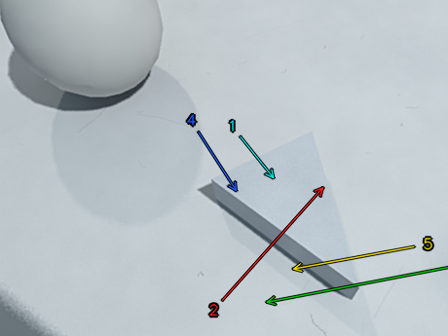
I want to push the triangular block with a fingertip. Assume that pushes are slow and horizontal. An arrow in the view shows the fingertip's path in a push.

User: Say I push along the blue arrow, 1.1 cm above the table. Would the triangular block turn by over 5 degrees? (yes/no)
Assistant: yes
